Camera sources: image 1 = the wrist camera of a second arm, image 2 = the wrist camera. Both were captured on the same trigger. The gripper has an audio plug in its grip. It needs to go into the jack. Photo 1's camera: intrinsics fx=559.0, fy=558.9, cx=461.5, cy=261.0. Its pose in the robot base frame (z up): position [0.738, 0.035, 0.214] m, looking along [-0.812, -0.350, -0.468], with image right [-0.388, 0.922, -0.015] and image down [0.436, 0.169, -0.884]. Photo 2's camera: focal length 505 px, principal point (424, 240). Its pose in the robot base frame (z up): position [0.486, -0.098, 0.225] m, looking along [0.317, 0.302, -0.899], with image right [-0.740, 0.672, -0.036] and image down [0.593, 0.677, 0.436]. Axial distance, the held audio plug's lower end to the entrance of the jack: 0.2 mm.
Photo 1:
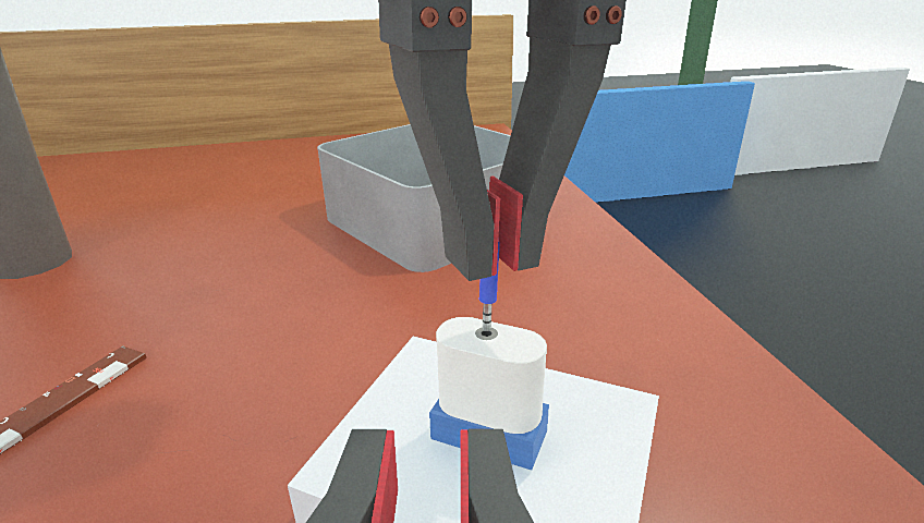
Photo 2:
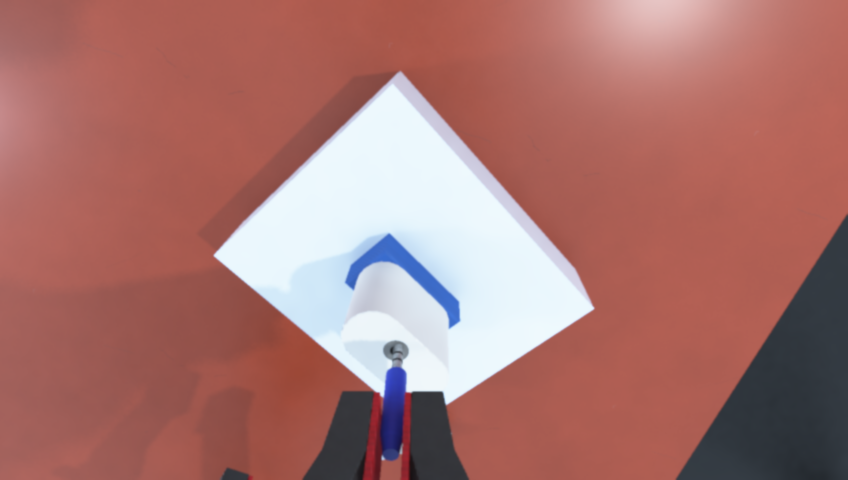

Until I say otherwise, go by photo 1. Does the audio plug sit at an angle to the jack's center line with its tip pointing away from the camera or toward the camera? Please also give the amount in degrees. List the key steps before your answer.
Tip at (486, 330)
20 mm back along its center line: (488, 285)
If it were straight, that would be at (486, 286)
The difference has a component of 0.4 px away from the camera
At about 1.35 px/mm, that's 0.4 / 1.35 = 0.3 mm
Its tail end leans asin(0.3 / 20) = 1° that way, so its tip points toward the camera
Answer: toward, 1°

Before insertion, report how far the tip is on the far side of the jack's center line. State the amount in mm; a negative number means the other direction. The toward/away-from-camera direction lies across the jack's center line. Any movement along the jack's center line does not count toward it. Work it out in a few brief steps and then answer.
Photo 1: tip at (486, 330), jack at (486, 333)
Photo 2: tip at (398, 347), jack at (396, 350)
Let g be the gap along the axis, d the offset away from photo 1's camera, and s the offset to the right in photo 1
s ≈ 0.0 mm
In photo 1 it looks 1.3 mm out along the axis: 0.82 g + 0.58 d = 1.3
In photo 2 it looks -1.3 mm out along the axis: 0.62 g - 0.74 d + 0.27 s = -1.3
Solving: g = 0.2 mm, d = 1.9 mm
Answer: +1.9
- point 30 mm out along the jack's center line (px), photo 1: (487, 265)
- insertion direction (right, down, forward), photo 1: [0.02, 0.88, 0.47]
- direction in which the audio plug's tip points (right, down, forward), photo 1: [-0.02, 0.89, 0.46]
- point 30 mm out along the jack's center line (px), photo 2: (387, 417)
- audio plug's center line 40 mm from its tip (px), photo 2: (391, 441)
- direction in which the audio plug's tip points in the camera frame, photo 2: [0.00, -0.44, 0.90]
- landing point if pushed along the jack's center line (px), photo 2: (398, 346)
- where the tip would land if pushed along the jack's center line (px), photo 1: (486, 330)
